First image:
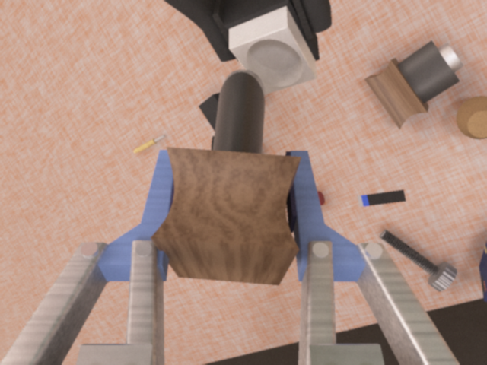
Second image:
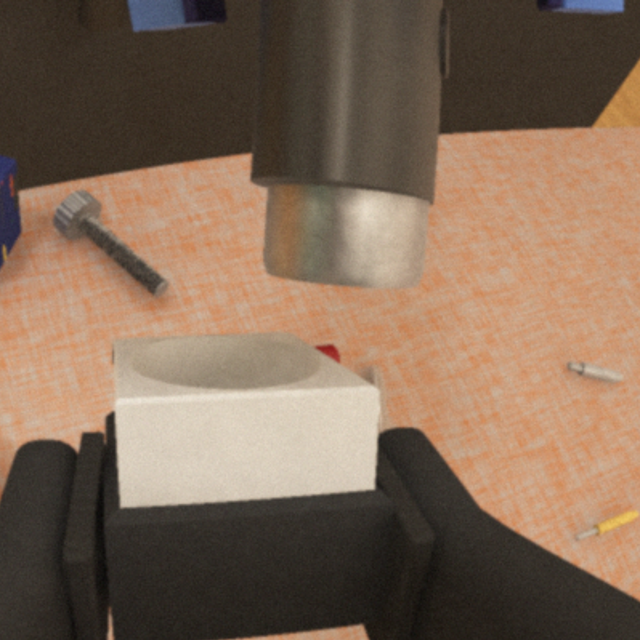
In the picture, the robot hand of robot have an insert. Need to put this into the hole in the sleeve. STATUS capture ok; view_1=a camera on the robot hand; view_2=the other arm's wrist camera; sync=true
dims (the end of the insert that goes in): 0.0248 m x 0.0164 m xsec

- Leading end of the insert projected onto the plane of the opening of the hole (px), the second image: [342, 356]
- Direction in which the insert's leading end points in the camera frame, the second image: [-0.06, 0.97, 0.24]
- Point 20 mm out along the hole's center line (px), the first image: [276, 108]
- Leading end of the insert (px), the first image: [243, 89]
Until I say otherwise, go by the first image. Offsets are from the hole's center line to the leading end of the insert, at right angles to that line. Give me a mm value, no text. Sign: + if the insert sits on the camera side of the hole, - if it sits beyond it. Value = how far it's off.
-3.4
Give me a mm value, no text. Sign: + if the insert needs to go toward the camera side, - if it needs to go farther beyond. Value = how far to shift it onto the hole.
3.4
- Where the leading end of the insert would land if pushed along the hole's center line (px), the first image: [243, 71]
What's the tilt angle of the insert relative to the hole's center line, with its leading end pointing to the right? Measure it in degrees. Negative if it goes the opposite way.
5
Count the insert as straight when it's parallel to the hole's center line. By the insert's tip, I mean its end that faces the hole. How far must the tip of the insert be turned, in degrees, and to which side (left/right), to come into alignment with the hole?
5 degrees, left
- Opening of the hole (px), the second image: [222, 357]
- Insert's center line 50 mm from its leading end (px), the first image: [231, 212]
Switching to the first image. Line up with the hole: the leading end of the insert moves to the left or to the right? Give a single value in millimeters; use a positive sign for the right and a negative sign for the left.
12.3
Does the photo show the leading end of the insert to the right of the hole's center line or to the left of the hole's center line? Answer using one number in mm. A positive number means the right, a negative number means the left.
-12.3
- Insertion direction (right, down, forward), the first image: [0.00, -0.91, 0.42]
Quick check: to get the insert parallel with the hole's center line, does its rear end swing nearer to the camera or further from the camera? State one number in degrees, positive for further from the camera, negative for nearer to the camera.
-1
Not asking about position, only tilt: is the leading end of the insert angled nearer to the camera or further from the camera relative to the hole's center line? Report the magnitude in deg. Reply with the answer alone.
Nearer, 1°
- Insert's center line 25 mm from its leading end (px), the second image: [358, 42]
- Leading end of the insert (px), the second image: [343, 277]
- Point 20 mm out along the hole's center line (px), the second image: [219, 166]
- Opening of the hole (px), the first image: [275, 64]
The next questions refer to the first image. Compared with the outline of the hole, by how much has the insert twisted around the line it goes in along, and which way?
Clockwise, 28°.
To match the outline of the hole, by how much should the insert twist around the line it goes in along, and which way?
Anticlockwise, 28°.
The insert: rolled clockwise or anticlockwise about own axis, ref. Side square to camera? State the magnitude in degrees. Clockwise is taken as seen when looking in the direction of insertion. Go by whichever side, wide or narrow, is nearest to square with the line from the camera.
Anticlockwise, 2°
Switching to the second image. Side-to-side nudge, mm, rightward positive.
-12.7 mm
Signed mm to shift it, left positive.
12.7 mm
